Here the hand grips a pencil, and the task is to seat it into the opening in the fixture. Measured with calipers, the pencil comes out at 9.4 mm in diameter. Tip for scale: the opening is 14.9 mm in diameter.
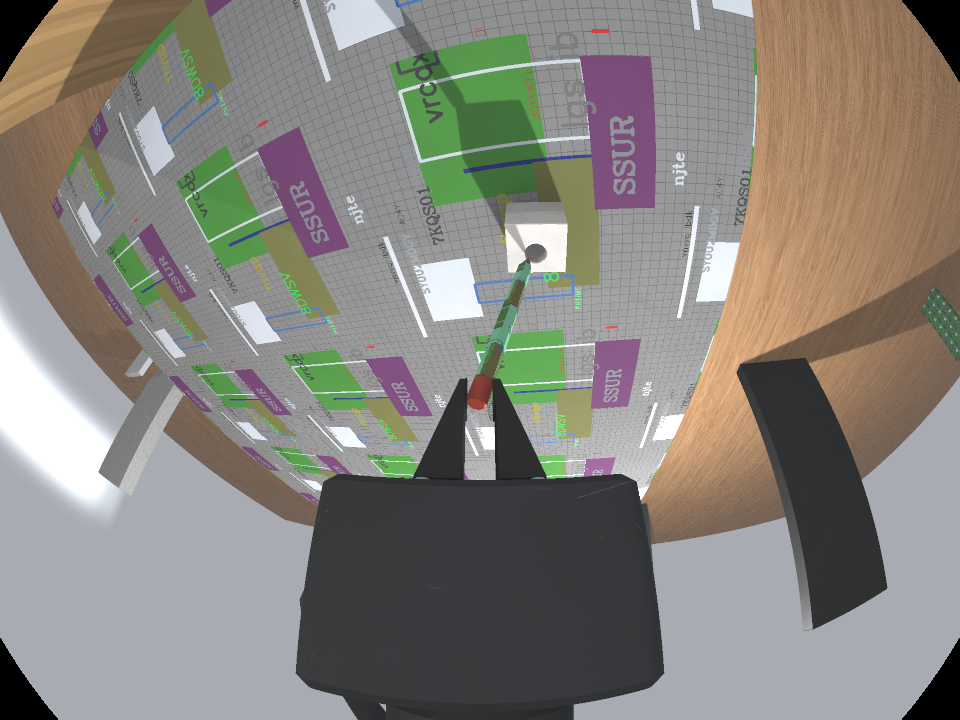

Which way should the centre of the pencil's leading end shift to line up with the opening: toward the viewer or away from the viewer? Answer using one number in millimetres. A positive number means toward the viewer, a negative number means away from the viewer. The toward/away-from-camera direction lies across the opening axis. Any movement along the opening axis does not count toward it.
+3.5

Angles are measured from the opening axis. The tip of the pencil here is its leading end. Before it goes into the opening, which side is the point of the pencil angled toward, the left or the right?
It's angled toward the right.

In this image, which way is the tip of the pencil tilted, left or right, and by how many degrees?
Right, 10 degrees

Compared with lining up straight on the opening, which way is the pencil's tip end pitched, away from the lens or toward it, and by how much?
Away from the lens, 3°

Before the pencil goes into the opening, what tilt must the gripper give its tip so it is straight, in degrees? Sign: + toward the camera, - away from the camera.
+3°

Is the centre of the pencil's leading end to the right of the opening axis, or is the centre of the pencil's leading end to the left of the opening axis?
Left

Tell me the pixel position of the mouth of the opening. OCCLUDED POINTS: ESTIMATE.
(535, 253)

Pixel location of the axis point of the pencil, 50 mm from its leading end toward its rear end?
(514, 297)

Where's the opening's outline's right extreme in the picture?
(546, 253)

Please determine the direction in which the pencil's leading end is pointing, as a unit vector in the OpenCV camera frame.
[0.27, -0.68, 0.68]

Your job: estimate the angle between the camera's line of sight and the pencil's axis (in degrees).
29°

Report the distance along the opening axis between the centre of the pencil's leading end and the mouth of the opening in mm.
0.2 mm

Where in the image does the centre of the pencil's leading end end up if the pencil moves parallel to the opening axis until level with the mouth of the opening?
(528, 258)

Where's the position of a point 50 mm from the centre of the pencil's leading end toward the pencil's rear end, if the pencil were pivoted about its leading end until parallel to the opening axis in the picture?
(529, 301)

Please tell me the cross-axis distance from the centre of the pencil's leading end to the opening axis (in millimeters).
6.2 mm
